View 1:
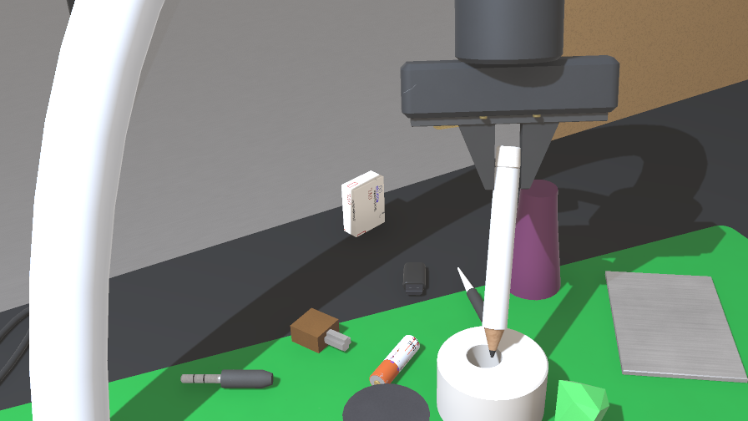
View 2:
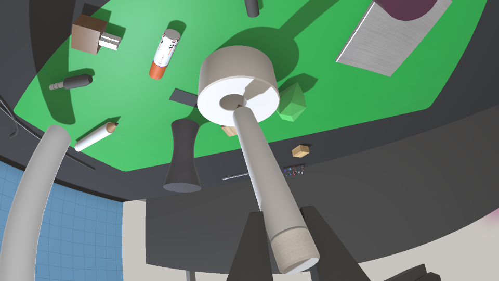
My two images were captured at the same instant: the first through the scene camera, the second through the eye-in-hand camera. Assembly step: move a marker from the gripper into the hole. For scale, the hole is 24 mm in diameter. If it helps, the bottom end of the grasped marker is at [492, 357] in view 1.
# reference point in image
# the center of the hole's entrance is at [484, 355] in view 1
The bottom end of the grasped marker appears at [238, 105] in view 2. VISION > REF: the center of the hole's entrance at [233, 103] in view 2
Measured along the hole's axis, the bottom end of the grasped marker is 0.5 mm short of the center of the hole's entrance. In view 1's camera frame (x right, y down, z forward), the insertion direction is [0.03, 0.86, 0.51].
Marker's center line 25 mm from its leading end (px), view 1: [495, 320]
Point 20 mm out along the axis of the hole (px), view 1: [485, 332]
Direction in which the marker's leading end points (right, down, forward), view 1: [-0.07, 1.00, 0.04]
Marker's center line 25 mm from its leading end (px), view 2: [243, 118]
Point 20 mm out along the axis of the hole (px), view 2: [234, 122]
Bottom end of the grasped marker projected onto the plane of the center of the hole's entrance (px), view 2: [238, 104]
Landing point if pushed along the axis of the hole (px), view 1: [491, 357]
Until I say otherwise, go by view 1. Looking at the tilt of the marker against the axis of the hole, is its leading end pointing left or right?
Left
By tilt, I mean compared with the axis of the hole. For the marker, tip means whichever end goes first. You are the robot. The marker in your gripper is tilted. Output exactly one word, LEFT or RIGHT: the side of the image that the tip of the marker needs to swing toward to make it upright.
RIGHT
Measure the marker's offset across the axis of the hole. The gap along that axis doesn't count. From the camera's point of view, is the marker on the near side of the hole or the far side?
The near side.
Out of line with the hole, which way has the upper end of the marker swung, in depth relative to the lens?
Away from the lens
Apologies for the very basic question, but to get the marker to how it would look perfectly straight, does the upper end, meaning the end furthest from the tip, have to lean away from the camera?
No
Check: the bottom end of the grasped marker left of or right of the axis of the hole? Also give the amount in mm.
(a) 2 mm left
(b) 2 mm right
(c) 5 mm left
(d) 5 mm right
d
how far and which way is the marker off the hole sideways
5 mm right
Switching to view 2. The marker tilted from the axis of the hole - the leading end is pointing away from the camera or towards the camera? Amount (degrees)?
28.2° away
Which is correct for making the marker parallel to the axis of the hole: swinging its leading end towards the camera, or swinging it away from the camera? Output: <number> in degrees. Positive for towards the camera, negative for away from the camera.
28.2
